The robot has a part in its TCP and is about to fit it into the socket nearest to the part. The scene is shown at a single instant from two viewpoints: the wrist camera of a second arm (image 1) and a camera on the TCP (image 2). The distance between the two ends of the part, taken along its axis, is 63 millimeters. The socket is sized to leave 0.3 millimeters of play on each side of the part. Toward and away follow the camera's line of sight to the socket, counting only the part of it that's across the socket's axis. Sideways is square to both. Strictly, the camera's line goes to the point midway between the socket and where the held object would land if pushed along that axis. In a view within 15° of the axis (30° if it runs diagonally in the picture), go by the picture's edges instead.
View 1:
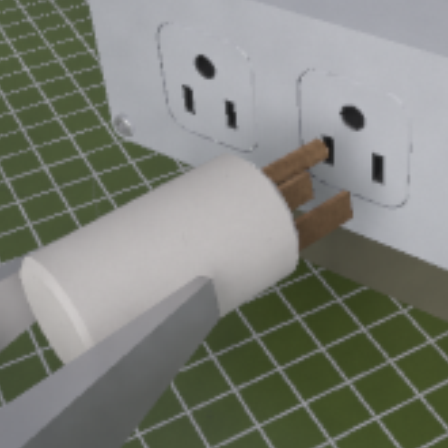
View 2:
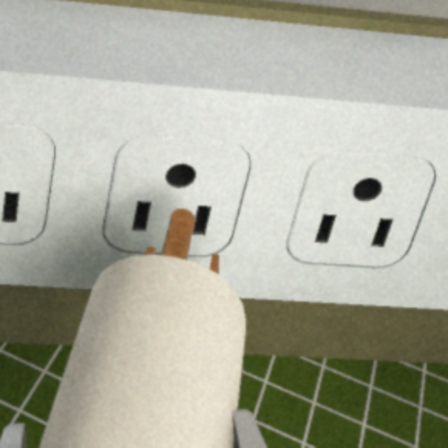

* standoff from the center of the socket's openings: 11.0 mm
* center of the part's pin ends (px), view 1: (326, 172)
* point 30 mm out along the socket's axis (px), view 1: (272, 219)
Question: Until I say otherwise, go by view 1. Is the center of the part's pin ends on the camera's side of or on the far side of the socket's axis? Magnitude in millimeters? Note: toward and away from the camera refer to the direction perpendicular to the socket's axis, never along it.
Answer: 0.8 mm to the far side
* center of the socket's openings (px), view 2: (175, 198)
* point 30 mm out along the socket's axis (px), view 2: (197, 312)
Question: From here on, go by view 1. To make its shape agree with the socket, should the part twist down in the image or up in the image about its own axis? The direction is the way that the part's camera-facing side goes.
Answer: down
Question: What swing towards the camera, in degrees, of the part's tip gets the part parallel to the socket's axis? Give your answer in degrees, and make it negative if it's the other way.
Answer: -10
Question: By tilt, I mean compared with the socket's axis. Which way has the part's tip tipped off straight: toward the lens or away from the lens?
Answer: Toward the lens, by 10°.
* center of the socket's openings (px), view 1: (352, 140)
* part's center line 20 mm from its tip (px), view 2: (166, 318)
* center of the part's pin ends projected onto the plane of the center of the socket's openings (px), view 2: (176, 203)
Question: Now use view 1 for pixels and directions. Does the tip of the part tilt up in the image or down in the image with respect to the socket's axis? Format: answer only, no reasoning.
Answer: down
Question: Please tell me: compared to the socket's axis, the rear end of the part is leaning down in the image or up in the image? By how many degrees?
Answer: 13° up
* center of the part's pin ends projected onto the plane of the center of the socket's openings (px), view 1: (354, 145)
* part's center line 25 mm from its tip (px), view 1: (230, 228)
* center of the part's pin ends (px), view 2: (183, 241)
